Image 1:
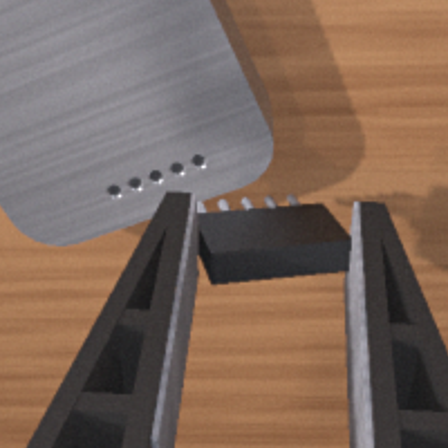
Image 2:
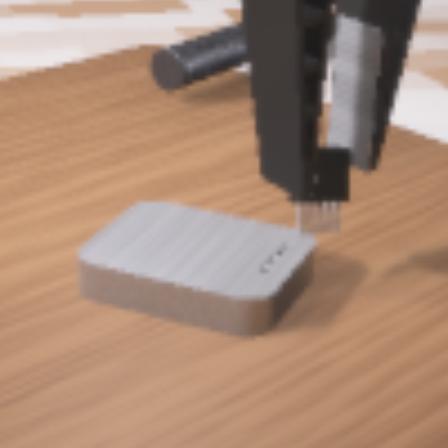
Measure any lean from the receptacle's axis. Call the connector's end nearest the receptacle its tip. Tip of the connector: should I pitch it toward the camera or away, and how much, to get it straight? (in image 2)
Away, 19°
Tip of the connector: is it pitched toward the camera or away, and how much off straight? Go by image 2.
Toward, 19°
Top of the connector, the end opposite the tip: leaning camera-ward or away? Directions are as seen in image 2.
Away
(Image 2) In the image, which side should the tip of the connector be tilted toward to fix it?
Left
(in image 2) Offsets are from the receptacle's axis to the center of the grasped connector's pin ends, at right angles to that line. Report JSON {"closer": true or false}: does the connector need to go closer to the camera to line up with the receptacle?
{"closer": true}
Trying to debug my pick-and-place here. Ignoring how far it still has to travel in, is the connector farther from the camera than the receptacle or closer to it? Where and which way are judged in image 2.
Farther
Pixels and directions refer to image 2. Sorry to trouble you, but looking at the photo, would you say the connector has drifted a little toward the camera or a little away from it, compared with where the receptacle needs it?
away
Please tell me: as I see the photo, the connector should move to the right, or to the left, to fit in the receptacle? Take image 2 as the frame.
To the left
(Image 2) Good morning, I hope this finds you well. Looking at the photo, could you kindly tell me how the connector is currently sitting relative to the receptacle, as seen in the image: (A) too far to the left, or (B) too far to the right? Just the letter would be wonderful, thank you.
B
